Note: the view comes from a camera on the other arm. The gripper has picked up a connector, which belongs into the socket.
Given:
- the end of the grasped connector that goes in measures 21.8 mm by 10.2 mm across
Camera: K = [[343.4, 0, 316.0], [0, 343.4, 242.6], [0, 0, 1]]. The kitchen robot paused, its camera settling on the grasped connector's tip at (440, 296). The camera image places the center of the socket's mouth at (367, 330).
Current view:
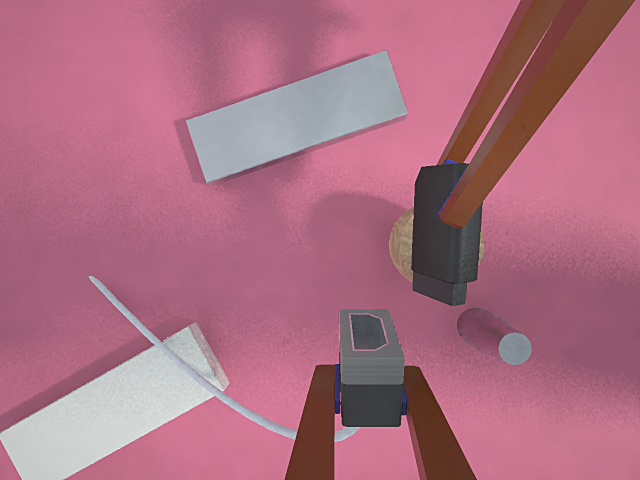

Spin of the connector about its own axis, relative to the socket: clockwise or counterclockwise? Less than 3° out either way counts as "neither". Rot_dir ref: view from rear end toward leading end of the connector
counterclockwise
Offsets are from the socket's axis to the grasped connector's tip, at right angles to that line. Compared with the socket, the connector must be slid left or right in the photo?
Left
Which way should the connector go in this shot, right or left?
It should go left.
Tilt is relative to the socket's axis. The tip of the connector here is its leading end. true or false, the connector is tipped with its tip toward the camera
true
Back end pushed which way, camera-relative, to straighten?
Toward the camera.
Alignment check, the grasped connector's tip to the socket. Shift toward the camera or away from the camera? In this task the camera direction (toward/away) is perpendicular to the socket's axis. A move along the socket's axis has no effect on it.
toward
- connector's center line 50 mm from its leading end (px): (448, 165)
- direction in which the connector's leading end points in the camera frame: [0.00, 0.99, 0.15]
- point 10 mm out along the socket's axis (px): (368, 304)
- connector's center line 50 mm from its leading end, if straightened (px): (452, 166)
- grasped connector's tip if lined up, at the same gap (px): (368, 320)
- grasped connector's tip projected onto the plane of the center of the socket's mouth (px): (440, 305)
